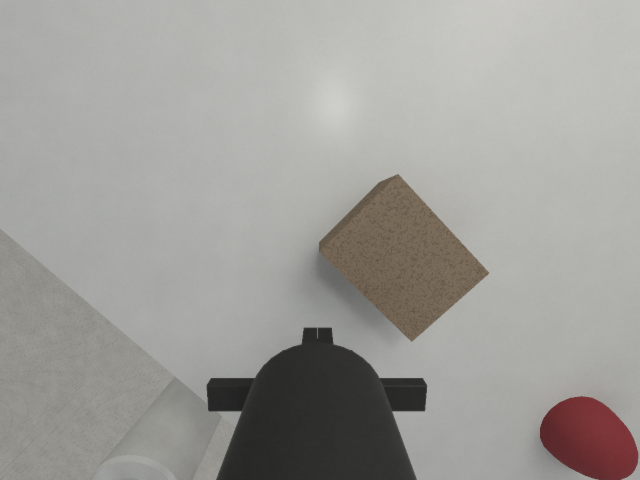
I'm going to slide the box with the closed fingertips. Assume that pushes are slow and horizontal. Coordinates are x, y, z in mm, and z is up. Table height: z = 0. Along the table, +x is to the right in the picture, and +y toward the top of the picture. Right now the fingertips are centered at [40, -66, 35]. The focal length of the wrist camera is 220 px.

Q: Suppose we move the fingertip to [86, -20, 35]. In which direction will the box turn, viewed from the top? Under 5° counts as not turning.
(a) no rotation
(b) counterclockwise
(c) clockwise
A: a

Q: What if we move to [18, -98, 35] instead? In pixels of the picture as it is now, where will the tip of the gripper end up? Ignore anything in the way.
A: [290, 371]

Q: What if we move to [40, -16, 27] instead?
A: [317, 270]

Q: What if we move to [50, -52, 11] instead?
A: [328, 304]

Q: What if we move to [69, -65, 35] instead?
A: [354, 334]

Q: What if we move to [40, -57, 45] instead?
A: [317, 330]

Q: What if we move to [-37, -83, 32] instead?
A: [221, 352]

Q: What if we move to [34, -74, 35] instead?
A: [310, 344]

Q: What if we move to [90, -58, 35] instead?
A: [381, 325]
